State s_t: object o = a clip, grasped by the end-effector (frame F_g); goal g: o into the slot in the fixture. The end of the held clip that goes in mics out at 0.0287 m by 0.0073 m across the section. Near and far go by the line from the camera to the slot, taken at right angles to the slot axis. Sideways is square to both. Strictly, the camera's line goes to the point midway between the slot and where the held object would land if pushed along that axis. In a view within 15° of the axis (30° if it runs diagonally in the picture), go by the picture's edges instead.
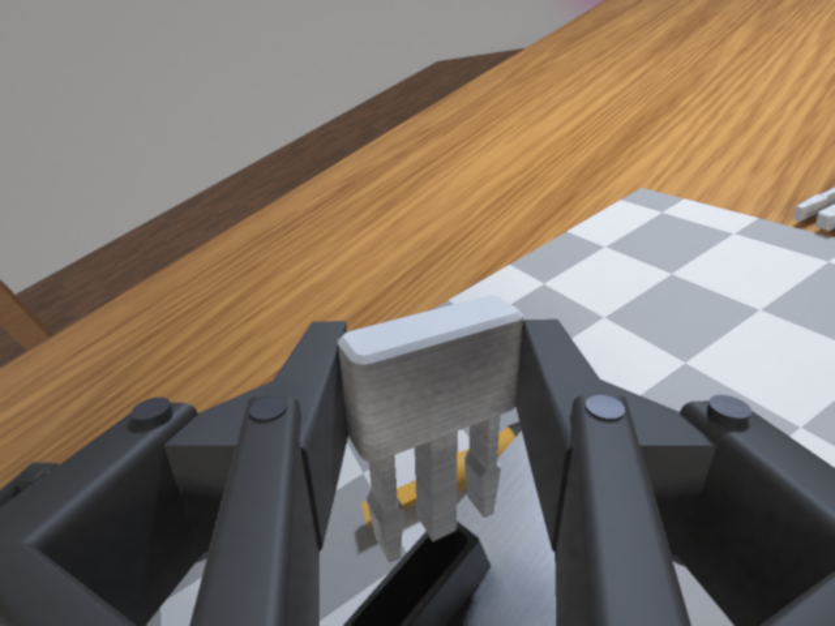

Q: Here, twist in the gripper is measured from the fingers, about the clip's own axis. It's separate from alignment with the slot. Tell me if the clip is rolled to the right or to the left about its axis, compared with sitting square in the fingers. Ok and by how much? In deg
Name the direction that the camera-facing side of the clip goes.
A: 29° right

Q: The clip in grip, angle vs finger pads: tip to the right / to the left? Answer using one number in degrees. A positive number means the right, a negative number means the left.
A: 0

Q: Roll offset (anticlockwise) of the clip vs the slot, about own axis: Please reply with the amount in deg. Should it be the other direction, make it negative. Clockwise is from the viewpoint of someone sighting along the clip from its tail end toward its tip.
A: -15

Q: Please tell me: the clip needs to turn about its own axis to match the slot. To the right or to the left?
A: right

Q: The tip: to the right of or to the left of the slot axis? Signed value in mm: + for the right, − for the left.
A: +10.7

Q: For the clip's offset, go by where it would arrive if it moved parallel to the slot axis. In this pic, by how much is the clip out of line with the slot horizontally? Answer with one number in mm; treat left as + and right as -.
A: -10.7 mm

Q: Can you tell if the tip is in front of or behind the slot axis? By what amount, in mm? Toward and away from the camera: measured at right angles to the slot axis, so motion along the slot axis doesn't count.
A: 3.6 mm behind

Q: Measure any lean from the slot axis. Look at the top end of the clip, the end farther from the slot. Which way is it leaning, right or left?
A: Right

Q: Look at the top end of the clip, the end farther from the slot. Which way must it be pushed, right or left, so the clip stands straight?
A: Left
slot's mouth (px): (411, 582)
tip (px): (436, 524)
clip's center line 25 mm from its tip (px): (435, 435)
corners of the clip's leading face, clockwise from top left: (374, 536), (476, 490), (494, 513), (388, 563)
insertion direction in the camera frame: [0.30, 0.77, 0.57]
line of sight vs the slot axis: 31°
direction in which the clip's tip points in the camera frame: [0.02, 0.89, 0.46]
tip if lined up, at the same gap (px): (401, 568)
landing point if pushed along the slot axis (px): (444, 539)
